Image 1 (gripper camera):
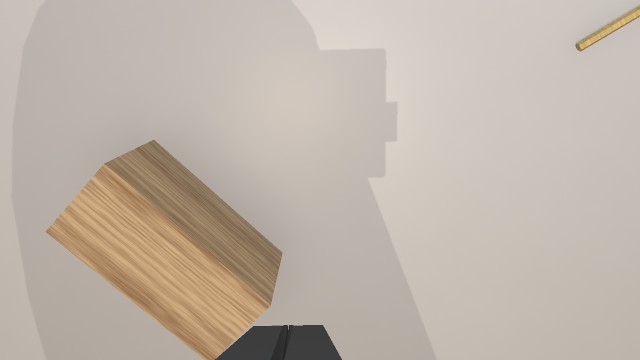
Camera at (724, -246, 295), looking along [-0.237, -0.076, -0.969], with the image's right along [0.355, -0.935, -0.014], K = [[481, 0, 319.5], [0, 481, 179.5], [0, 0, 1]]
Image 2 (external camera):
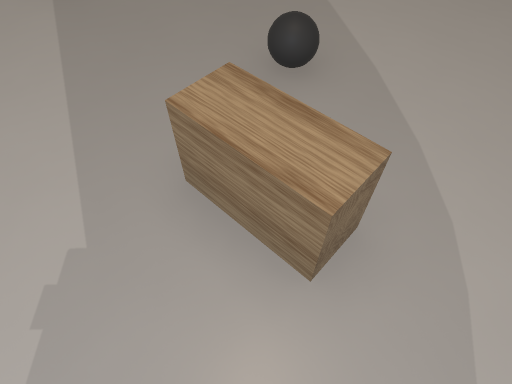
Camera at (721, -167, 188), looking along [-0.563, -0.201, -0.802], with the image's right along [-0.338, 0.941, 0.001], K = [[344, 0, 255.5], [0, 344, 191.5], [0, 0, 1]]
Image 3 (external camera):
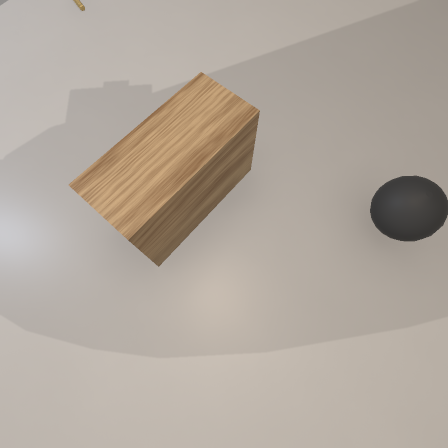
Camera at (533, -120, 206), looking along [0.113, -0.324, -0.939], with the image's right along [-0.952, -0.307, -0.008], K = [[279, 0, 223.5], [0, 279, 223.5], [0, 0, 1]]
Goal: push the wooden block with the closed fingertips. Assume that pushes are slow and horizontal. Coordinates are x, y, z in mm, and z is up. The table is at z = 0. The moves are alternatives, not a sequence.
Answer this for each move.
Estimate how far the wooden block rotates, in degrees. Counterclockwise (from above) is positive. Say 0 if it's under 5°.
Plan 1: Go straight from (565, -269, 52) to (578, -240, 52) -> 0
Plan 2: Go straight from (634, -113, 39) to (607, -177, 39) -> 0
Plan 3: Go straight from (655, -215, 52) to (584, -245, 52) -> -26
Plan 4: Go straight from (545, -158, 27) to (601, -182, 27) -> -36
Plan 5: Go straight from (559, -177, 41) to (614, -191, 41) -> -45
